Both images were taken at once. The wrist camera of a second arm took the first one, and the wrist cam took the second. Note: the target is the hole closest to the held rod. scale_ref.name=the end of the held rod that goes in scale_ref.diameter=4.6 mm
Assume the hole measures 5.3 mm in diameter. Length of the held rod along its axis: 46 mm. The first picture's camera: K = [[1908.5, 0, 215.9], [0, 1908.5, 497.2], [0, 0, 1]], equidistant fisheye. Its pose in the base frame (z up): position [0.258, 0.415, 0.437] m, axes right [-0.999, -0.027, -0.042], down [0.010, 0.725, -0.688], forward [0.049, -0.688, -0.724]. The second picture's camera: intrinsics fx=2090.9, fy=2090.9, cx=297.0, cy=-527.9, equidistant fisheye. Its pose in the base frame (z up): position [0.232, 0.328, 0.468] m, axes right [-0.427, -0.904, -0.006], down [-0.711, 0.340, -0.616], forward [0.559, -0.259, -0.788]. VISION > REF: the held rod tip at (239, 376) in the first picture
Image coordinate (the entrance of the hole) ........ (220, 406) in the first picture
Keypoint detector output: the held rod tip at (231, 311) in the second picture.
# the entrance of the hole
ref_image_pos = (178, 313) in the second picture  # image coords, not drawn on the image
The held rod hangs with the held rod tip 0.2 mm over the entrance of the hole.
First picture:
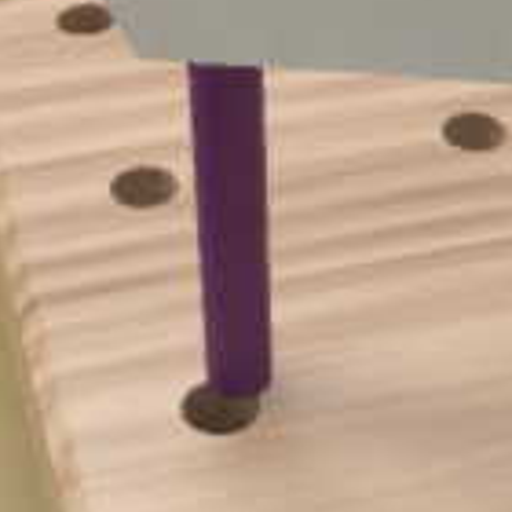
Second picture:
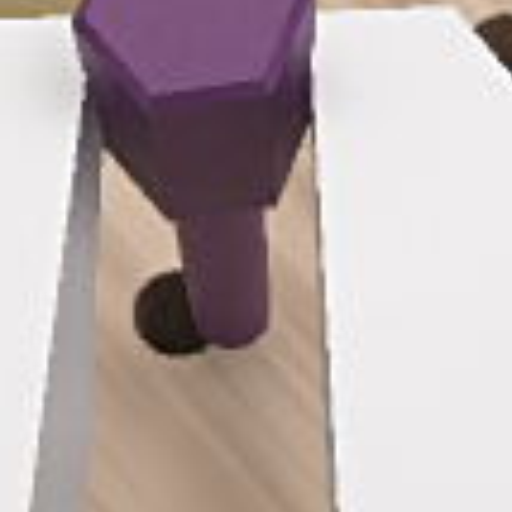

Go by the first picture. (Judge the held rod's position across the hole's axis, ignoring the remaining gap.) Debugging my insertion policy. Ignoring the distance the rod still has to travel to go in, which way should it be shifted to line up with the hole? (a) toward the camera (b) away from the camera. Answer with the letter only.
a
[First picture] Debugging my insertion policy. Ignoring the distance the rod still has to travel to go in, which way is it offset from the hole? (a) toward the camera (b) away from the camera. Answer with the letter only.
b
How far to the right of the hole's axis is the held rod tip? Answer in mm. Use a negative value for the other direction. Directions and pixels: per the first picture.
1
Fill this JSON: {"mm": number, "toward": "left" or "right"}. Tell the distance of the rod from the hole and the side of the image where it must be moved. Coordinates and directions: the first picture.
{"mm": 1, "toward": "left"}
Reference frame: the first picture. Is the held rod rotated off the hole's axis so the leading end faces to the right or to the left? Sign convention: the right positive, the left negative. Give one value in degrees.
0
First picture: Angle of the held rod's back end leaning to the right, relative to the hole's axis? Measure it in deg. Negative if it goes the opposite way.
0
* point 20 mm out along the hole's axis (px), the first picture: (207, 170)
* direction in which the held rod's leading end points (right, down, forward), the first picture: [0.04, 0.69, 0.72]
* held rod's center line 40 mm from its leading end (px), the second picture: (199, 61)
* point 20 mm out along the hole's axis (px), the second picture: (155, 211)
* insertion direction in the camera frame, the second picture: [0.01, 0.62, 0.79]
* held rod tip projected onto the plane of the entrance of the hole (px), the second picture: (231, 312)
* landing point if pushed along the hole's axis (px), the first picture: (239, 377)
